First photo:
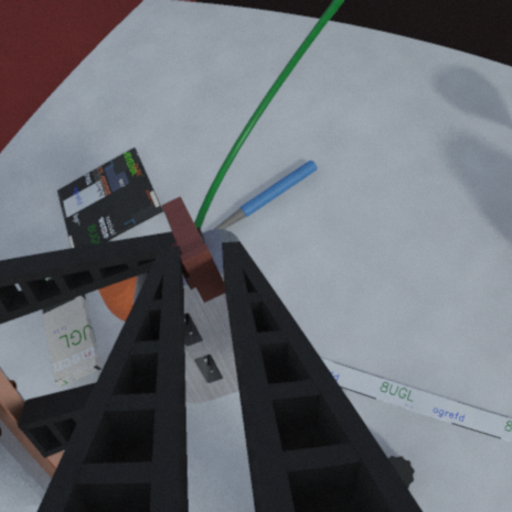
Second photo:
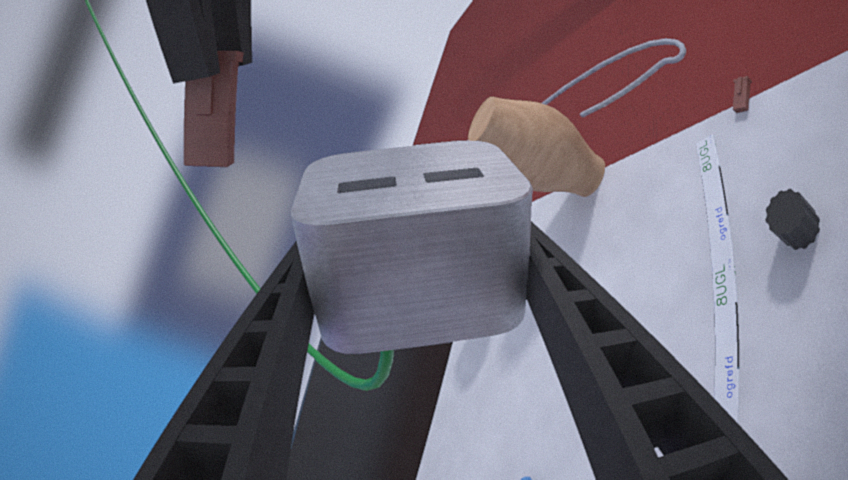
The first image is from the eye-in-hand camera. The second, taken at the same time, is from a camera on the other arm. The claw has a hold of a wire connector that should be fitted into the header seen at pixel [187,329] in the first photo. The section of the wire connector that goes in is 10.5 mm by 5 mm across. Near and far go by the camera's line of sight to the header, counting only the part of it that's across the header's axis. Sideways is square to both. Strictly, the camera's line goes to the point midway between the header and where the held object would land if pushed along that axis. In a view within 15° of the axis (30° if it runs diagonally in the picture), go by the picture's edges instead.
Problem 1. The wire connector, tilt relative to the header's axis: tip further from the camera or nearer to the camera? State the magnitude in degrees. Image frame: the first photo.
Nearer, 7 degrees
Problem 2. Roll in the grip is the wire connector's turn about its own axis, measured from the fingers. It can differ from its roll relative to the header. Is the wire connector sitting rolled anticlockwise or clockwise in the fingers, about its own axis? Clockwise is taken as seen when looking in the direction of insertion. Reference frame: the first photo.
Anticlockwise
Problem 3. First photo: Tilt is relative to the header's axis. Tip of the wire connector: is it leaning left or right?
Left.
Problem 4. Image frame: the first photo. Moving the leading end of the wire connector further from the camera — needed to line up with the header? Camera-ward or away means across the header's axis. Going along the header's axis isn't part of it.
Yes
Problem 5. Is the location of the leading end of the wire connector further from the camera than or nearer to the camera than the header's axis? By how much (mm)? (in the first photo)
Nearer, 36 mm
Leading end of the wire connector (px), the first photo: (179, 217)
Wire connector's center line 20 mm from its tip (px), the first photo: (201, 265)
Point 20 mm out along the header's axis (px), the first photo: (188, 377)
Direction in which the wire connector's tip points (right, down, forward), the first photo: [-0.26, -0.57, 0.78]
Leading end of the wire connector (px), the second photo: (209, 164)
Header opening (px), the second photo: (366, 184)
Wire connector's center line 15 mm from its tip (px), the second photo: (210, 94)
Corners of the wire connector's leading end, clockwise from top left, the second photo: (182, 166), (191, 162), (235, 163), (228, 167)
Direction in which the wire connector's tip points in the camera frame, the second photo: [-0.11, 0.94, 0.32]
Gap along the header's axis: 5 mm
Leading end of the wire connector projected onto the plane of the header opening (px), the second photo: (214, 184)
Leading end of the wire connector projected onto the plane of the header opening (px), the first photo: (179, 209)
